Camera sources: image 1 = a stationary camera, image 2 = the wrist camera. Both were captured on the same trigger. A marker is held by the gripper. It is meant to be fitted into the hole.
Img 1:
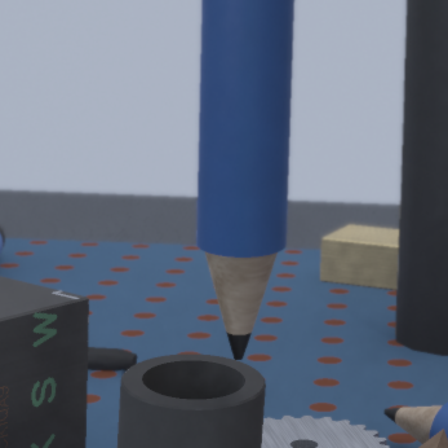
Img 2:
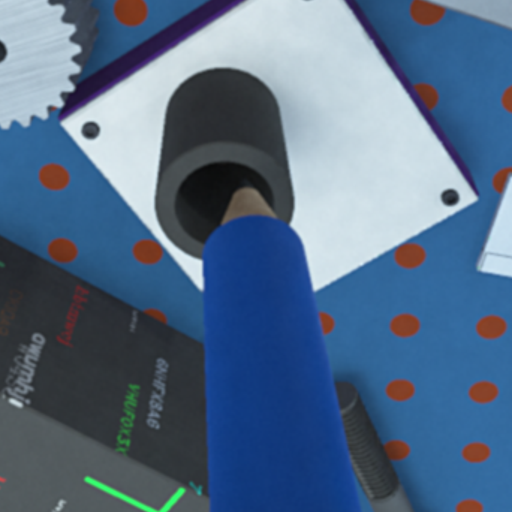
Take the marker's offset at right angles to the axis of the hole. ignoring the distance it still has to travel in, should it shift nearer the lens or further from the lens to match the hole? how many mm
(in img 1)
further from the lens, 5 mm
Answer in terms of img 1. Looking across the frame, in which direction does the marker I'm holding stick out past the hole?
To the right.
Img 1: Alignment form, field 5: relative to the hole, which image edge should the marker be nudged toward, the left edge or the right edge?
Left edge
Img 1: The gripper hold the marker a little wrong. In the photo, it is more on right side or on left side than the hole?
Right side
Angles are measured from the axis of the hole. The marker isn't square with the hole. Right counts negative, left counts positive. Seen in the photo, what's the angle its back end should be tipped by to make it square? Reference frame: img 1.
-2°
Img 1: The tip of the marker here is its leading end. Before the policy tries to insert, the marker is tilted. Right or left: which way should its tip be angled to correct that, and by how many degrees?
Left, 2 degrees
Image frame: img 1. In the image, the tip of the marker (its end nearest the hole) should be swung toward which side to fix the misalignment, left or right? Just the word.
left
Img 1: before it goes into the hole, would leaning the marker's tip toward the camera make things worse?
no
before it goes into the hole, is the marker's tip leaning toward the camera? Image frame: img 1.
no
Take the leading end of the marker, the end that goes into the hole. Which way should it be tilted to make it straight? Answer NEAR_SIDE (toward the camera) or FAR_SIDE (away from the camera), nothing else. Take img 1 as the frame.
NEAR_SIDE
